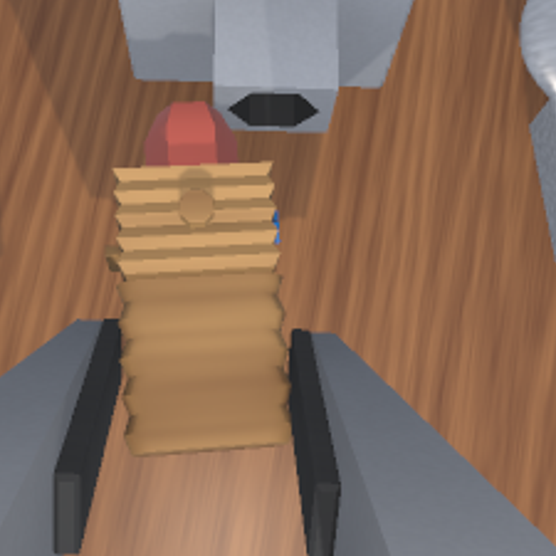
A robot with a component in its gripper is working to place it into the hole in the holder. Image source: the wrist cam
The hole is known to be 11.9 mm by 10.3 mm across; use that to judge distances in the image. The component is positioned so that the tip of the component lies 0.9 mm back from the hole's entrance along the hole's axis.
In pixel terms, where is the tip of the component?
(188, 113)
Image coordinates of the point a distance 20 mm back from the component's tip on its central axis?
(199, 266)
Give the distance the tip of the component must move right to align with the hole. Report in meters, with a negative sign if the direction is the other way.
+0.0107
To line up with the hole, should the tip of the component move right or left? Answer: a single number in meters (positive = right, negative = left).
+0.0107
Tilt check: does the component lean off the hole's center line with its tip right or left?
Left
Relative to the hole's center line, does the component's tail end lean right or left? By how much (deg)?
5° right
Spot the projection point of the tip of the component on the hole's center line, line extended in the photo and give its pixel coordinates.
(273, 117)
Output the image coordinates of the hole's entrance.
(273, 110)
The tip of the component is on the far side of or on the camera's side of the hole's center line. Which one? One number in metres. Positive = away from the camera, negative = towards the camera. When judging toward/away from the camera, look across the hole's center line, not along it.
-0.0003
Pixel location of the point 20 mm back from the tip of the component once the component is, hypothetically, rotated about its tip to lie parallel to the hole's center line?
(185, 266)
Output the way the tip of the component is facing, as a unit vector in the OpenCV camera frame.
[-0.09, -0.98, 0.19]
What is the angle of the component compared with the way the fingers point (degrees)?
57
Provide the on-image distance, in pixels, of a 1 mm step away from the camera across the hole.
3.2
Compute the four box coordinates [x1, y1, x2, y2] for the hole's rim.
[229, 92, 317, 126]
